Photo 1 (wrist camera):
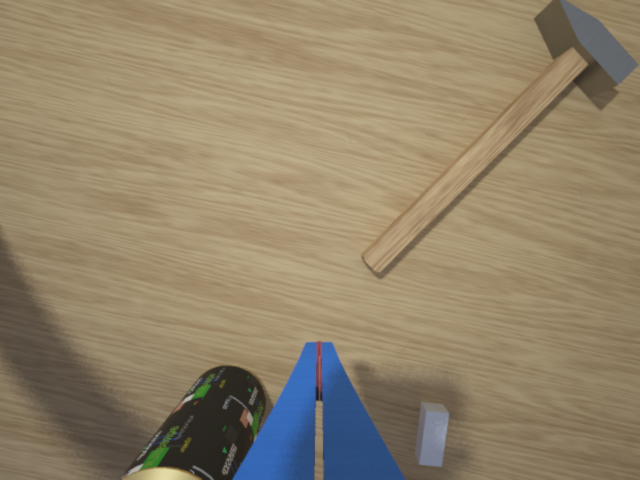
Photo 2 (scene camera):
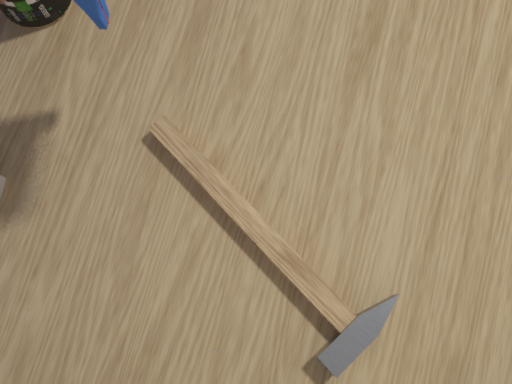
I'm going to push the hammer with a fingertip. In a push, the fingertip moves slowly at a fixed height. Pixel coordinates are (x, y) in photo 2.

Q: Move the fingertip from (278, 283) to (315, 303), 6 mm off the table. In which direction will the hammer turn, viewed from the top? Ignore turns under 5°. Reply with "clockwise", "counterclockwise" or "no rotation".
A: clockwise
